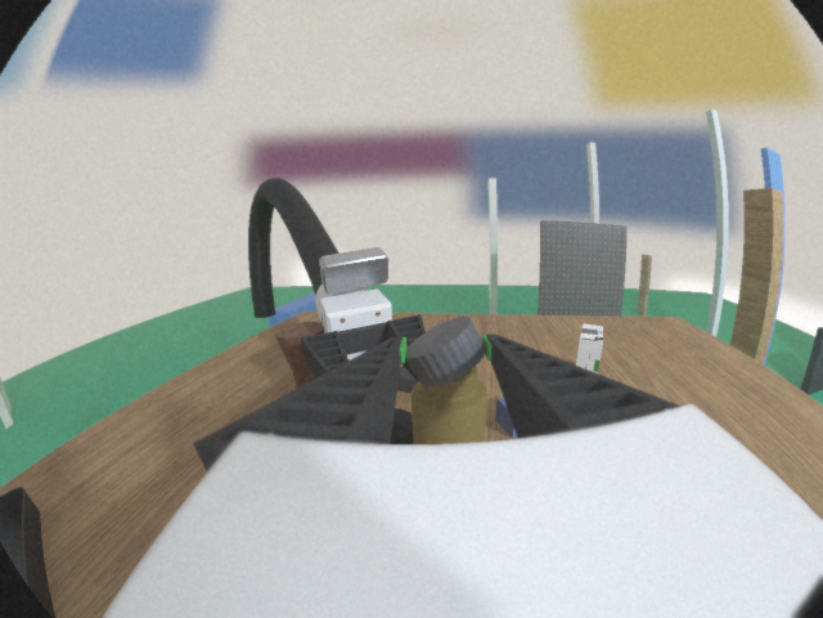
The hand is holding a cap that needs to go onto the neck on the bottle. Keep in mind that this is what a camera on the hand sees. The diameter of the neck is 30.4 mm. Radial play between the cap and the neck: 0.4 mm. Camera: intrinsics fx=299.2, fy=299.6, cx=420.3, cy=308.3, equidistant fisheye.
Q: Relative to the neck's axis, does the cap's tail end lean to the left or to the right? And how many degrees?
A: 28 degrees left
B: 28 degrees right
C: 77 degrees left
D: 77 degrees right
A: A
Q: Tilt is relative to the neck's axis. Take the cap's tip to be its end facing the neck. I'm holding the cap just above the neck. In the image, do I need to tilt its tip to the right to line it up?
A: No
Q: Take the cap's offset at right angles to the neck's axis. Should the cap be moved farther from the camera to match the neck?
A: Yes
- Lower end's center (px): x=452, y=364
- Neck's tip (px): x=449, y=368
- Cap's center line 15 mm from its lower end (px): x=437, y=337
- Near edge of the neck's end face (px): x=449, y=380
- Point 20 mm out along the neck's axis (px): x=449, y=333
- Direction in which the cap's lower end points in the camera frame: [0.50, 0.85, 0.17]
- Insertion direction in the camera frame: [0.03, 0.97, 0.24]
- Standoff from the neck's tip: 10.4 mm
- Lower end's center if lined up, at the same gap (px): x=449, y=350
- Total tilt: 28 degrees
